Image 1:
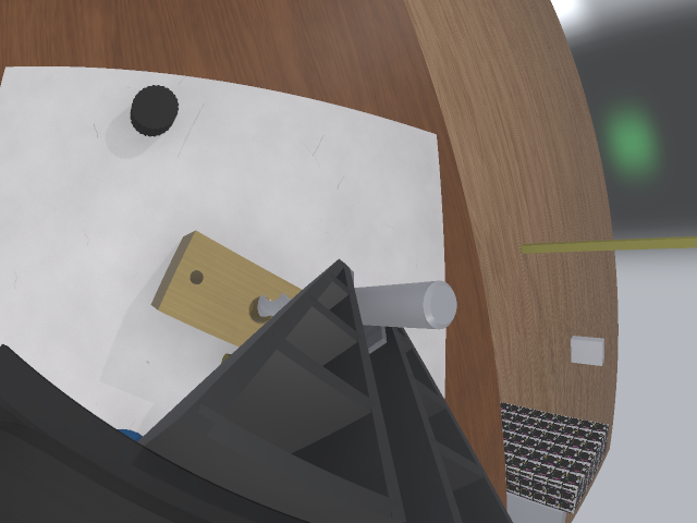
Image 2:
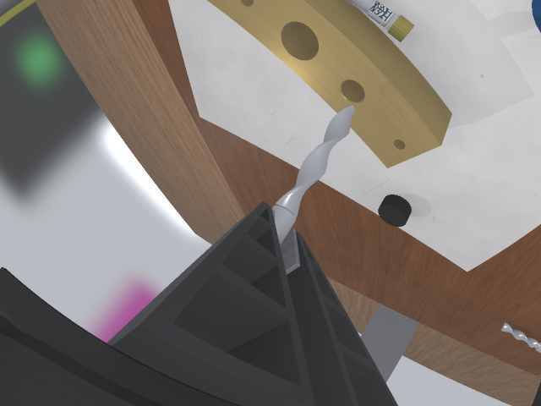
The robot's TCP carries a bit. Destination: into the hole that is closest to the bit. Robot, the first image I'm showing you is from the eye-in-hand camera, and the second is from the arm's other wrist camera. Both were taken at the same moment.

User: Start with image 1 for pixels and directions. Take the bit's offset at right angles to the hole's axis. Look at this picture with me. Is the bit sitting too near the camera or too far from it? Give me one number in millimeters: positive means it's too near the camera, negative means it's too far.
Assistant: +6 mm
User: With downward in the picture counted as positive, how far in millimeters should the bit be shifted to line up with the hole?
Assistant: +2 mm
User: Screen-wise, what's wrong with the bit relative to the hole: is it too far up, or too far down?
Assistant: It's too far up on the screen.
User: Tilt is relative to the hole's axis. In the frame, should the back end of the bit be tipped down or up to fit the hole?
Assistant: down
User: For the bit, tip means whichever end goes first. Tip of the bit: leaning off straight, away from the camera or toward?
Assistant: Away
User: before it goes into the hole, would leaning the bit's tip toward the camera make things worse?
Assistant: no
